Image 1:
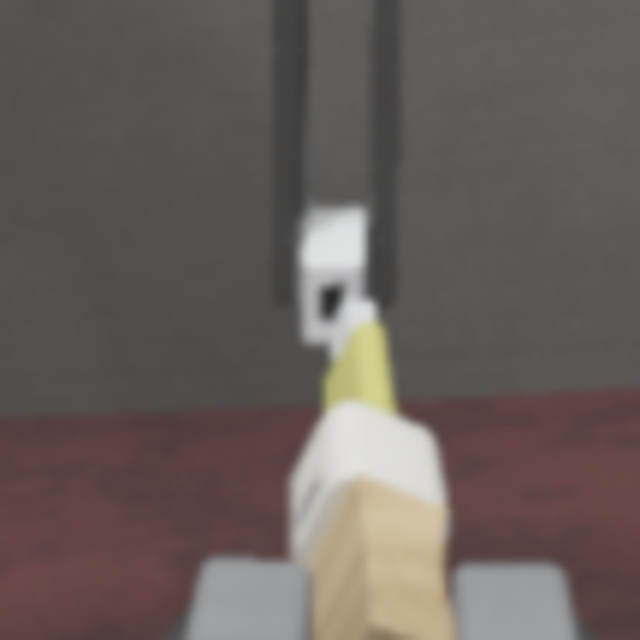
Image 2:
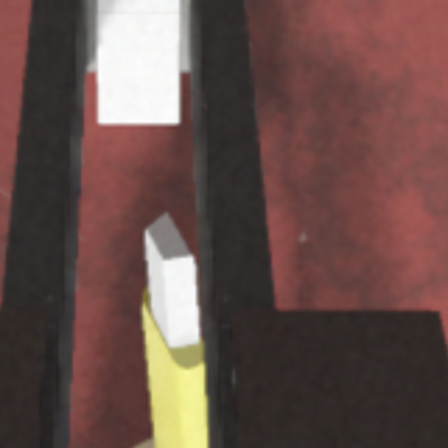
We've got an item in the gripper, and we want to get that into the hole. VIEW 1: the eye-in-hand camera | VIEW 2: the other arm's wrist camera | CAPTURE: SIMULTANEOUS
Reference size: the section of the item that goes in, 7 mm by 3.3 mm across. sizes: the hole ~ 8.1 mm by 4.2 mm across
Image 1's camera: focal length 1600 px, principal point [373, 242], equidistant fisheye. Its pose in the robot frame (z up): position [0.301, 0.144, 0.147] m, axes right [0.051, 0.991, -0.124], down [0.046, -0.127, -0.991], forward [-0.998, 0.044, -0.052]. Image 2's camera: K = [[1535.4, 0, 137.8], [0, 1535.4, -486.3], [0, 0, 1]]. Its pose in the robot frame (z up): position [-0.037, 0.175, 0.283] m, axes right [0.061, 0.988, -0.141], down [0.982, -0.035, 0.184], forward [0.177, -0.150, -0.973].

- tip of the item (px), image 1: [349, 318]
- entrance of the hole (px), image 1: [331, 303]
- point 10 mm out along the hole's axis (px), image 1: [328, 328]
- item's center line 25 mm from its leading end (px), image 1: [356, 392]
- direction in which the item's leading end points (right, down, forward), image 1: [-0.05, -0.33, 0.94]
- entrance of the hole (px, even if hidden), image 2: [138, 78]
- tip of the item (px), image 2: [166, 239]
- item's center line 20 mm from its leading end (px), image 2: [175, 351]
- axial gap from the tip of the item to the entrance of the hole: 19.6 mm
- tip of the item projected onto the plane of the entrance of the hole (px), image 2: [168, 118]
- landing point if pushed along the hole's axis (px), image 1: [353, 270]

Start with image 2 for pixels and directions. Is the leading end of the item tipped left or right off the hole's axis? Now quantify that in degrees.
3.5 degrees left

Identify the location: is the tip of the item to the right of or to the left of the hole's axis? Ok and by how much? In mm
3.4 mm right

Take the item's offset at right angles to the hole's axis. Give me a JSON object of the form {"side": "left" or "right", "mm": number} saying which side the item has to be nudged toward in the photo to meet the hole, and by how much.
{"side": "left", "mm": 3.4}

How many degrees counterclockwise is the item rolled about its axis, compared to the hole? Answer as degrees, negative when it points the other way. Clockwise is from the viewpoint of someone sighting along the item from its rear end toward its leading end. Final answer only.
-24.7

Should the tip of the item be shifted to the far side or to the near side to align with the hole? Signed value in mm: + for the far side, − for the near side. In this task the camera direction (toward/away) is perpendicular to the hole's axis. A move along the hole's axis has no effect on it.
5.5

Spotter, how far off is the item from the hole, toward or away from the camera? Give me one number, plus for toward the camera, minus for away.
+5.5 mm

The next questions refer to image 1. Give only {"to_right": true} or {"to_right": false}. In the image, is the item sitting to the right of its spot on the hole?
{"to_right": true}

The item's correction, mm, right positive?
-2.9 mm

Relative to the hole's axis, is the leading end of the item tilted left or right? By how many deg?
3.5 degrees left

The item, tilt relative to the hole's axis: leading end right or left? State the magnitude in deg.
3.5 degrees left
